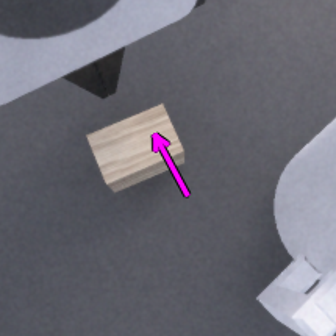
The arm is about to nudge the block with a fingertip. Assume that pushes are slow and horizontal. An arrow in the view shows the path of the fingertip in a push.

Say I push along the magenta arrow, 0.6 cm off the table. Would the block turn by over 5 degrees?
Yes

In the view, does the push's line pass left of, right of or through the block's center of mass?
Right of it

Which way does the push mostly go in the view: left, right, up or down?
up

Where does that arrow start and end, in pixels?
From (187, 194) to (155, 135)
